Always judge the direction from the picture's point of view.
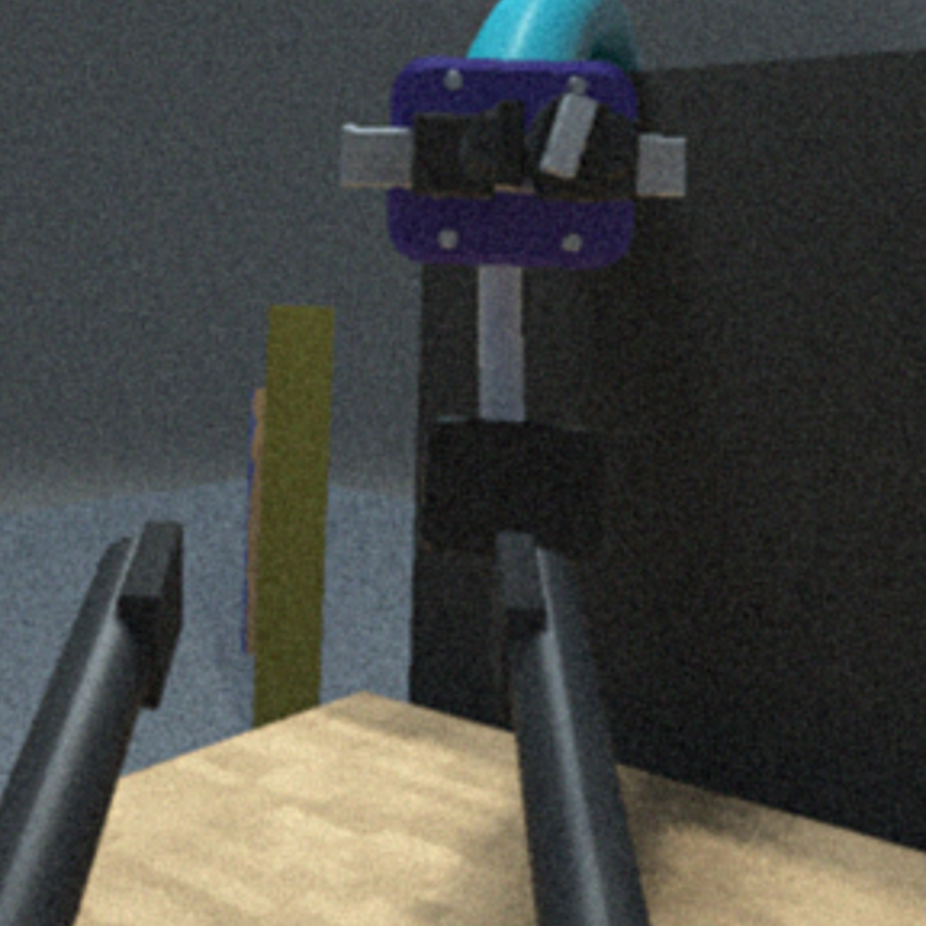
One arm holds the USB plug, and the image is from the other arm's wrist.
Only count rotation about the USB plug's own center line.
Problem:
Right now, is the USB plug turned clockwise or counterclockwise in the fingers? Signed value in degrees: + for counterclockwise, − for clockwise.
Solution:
-16.4
